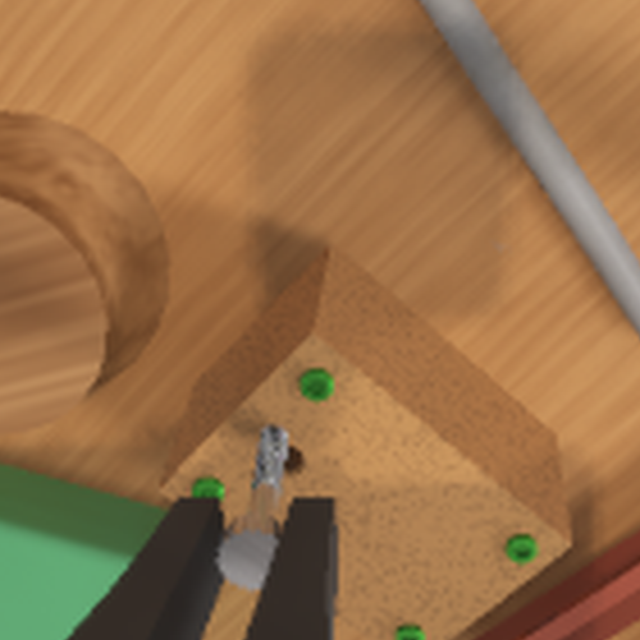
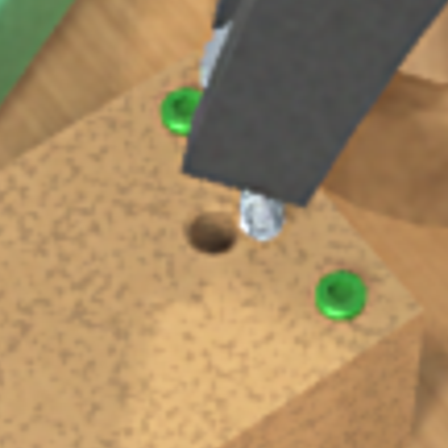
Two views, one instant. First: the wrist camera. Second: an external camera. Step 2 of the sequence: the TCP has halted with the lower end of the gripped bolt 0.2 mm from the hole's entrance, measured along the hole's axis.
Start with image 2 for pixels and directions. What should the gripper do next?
Move the gripped bolt 4.6 mm to the left. Then slide it straight in.
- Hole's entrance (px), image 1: (285, 460)
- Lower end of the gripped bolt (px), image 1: (274, 435)
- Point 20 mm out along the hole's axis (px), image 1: (269, 546)
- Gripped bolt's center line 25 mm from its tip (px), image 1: (257, 543)
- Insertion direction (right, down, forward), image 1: [0.00, -0.60, 0.80]
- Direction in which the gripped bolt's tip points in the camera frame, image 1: [-0.03, -0.60, 0.80]
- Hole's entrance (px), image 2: (213, 228)
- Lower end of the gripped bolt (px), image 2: (262, 222)
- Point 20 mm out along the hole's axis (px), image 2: (207, 115)
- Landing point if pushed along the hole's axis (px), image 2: (262, 223)
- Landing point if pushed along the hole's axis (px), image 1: (274, 435)
